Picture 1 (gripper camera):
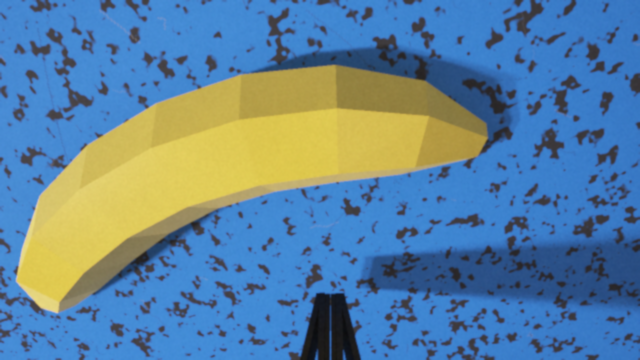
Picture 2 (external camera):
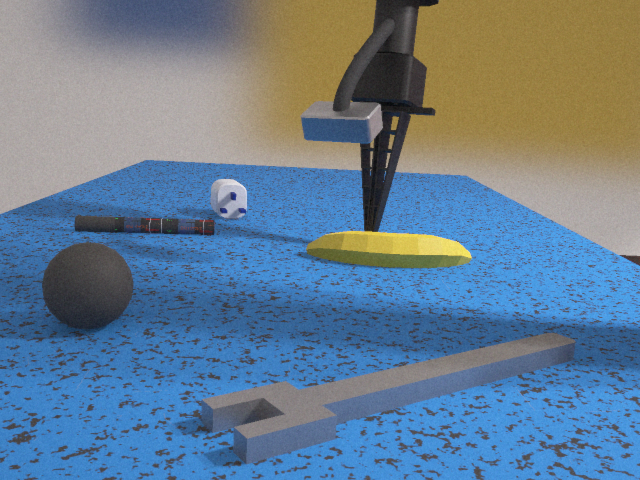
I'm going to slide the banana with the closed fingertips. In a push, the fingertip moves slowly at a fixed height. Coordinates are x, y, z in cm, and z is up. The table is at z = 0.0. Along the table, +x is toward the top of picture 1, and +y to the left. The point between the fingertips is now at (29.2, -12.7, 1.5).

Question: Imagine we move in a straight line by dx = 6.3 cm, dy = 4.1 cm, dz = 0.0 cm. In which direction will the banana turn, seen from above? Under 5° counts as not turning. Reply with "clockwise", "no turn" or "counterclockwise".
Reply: counterclockwise

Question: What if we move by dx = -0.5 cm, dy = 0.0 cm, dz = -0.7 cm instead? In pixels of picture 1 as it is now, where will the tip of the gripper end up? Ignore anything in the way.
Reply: (330, 305)

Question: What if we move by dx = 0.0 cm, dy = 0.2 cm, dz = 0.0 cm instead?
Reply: (324, 307)
